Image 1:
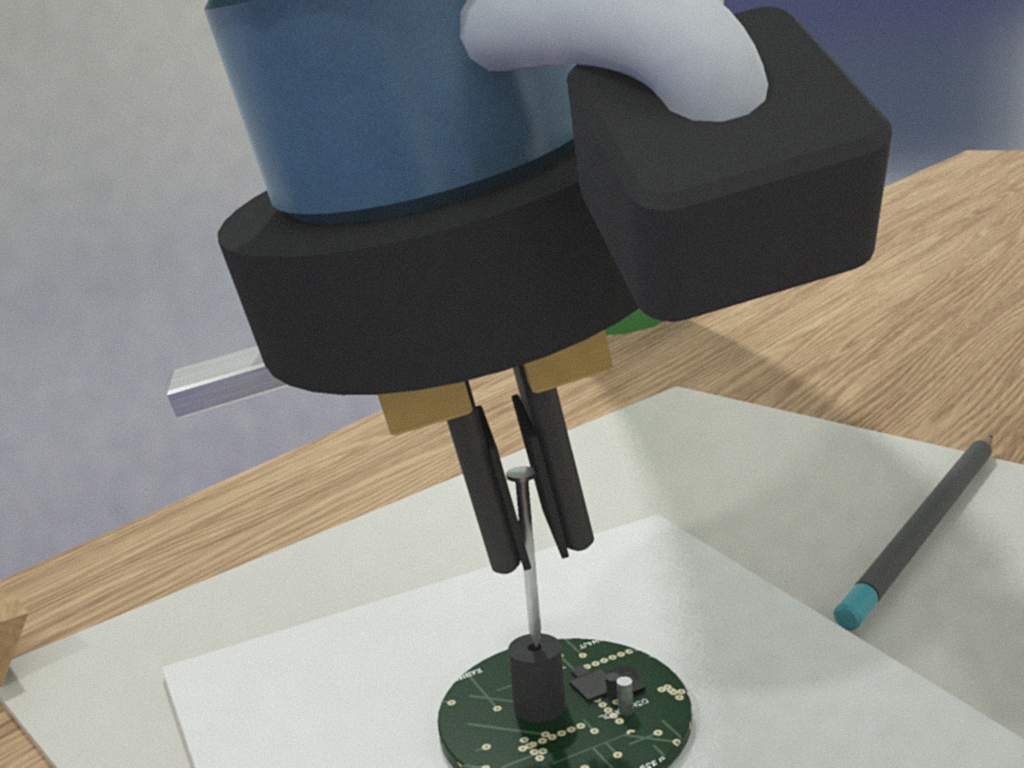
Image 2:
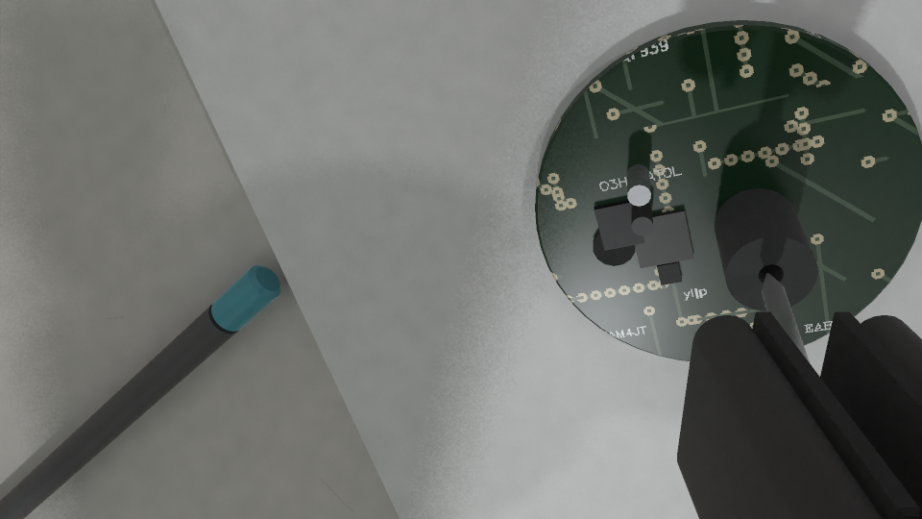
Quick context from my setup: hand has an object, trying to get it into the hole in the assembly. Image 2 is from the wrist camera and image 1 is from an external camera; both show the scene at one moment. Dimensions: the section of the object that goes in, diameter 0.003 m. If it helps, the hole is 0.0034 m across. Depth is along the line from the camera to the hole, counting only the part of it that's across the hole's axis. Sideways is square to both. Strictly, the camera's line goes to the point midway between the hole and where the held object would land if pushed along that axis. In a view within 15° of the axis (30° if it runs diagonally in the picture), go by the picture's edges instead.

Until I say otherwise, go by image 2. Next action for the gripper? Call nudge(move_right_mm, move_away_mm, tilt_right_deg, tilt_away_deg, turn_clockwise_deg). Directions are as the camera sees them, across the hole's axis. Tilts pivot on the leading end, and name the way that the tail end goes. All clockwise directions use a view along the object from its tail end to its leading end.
nudge(0.4, 0.3, 0, 0, 0)
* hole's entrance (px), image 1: (534, 647)
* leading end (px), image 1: (536, 646)
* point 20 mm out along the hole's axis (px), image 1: (527, 569)
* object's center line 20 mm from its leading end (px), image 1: (529, 569)
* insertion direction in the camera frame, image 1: [0.08, 0.95, 0.31]
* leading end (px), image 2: (767, 274)
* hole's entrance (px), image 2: (771, 274)
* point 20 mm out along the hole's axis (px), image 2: (798, 359)
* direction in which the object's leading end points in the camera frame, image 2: [0.17, -0.49, 0.85]
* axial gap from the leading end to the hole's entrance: 0.1 mm
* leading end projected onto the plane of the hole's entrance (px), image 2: (767, 273)
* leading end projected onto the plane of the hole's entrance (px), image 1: (536, 647)
